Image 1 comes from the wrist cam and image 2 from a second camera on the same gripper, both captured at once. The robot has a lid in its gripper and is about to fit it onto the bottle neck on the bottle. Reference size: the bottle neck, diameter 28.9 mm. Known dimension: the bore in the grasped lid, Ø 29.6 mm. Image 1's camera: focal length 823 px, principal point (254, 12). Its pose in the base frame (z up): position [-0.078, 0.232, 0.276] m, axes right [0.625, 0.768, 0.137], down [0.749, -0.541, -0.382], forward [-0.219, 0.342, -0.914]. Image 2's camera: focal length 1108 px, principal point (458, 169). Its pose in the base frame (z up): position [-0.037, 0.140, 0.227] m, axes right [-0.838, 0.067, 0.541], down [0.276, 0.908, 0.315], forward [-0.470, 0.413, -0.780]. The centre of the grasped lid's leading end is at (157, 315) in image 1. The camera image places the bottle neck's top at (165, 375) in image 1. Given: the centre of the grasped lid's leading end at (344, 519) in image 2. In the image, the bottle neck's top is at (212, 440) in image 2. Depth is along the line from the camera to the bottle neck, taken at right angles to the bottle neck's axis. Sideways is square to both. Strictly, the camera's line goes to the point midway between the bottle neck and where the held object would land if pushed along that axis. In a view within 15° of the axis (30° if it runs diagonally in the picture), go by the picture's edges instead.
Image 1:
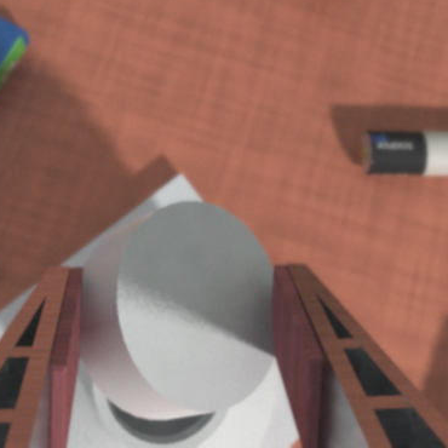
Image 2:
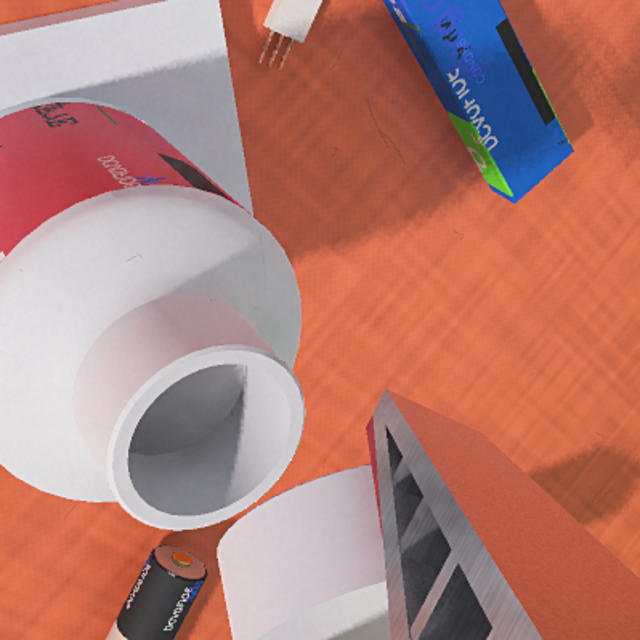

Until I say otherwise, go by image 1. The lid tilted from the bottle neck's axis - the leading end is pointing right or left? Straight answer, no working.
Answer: left
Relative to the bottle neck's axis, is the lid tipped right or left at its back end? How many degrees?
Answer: right, 31°
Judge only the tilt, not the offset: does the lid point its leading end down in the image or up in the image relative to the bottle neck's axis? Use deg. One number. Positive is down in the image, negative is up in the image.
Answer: 7
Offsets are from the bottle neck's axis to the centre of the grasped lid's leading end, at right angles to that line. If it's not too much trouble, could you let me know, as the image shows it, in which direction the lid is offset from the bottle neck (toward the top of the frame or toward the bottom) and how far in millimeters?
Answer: Toward the top of the frame, 10.2 mm
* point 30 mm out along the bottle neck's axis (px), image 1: (172, 380)
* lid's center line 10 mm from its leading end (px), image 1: (190, 304)
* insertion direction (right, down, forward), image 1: [-0.14, 0.38, 0.91]
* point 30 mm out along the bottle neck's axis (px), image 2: (306, 569)
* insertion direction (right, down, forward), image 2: [-0.54, -0.31, 0.78]
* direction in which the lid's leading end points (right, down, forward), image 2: [-0.30, -0.77, 0.57]
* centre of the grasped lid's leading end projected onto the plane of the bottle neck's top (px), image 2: (279, 439)
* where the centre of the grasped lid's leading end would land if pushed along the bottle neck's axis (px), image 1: (154, 319)
